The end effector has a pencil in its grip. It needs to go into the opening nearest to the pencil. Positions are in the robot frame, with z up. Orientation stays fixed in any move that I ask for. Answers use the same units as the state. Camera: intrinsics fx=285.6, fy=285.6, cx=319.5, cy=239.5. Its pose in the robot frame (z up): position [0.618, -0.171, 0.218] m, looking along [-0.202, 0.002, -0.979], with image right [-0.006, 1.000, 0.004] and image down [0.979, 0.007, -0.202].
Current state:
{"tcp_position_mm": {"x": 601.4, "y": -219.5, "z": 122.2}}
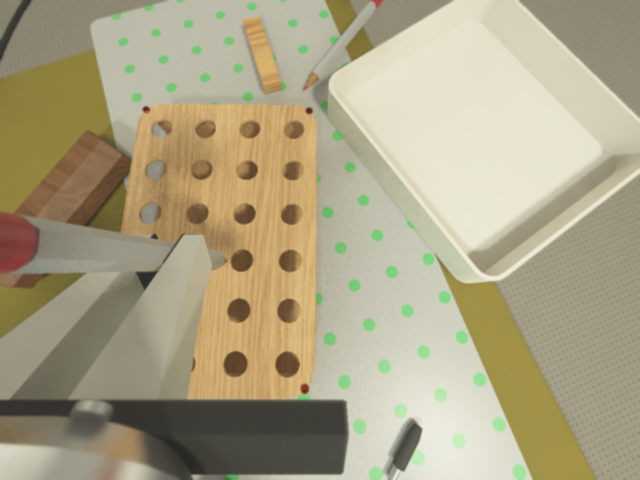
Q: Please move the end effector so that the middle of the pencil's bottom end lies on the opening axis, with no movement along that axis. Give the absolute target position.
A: {"x": 597.5, "y": -219.0, "z": 122.2}
